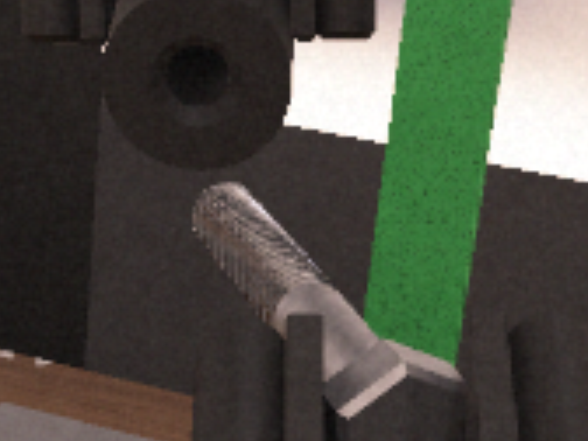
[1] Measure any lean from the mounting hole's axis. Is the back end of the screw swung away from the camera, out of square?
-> No
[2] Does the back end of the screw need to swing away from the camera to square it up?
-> Yes
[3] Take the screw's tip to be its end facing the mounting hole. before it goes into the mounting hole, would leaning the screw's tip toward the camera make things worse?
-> no
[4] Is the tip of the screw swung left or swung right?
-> It's swung left.
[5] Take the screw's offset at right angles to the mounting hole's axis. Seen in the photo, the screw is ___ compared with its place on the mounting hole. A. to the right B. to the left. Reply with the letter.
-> A
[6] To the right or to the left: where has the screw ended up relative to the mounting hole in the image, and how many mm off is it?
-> To the right, 3.8 mm
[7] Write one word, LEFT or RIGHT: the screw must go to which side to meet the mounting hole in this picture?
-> LEFT
